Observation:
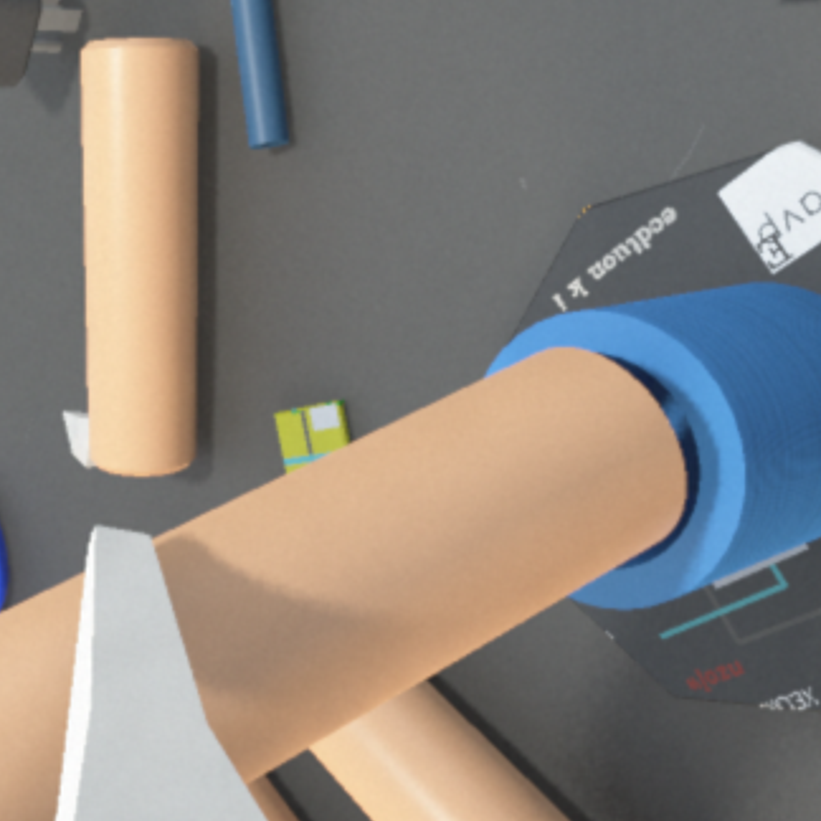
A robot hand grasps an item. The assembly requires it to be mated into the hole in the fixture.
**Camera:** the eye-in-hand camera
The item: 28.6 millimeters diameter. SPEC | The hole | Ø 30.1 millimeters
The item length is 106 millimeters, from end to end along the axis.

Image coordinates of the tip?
(600, 443)

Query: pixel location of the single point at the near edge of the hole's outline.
(693, 433)

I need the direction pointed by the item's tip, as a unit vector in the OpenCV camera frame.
[0.86, -0.39, 0.33]

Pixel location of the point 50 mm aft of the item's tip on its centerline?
(293, 607)

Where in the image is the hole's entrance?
(592, 461)

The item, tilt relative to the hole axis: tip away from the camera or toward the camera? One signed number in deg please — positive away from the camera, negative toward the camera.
-14.1

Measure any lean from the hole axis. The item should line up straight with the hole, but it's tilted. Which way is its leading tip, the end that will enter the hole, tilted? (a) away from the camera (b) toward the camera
b

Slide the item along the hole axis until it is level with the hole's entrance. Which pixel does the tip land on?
(617, 438)

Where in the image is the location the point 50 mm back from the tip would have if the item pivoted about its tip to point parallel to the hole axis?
(323, 519)

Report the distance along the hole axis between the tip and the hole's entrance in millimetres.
3.8 mm

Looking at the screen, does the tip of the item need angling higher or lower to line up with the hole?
Lower

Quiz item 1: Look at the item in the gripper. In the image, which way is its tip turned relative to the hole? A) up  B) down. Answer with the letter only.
A

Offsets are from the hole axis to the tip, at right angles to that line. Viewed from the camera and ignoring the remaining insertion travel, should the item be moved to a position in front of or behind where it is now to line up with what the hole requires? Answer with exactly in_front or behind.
behind

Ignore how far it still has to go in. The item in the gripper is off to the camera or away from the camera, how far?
To the camera, 4.8 mm.
